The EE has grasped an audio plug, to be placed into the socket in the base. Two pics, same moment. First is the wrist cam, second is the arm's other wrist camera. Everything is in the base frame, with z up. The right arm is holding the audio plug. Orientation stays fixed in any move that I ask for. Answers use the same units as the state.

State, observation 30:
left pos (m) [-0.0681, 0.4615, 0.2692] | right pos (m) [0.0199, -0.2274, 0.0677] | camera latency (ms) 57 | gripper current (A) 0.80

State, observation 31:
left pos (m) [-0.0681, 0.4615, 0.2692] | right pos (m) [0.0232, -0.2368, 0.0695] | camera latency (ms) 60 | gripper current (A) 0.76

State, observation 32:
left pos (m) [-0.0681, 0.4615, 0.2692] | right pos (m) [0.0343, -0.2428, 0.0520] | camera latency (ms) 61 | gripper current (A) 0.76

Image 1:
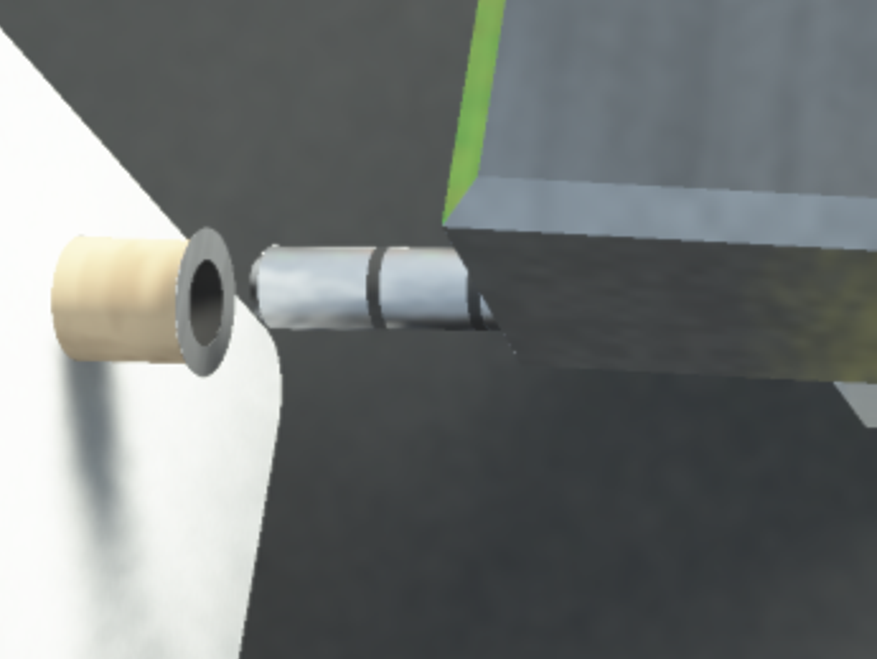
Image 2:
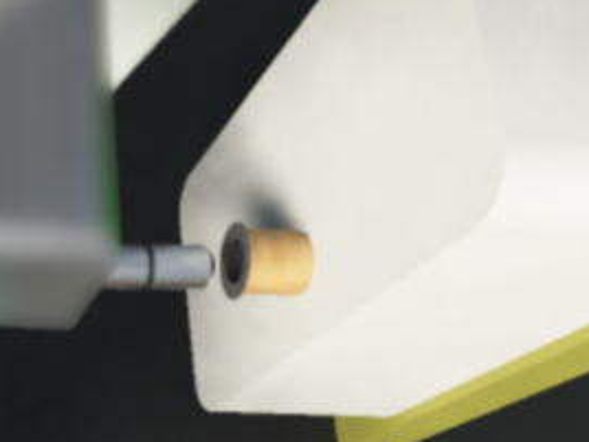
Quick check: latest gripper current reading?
0.76 A
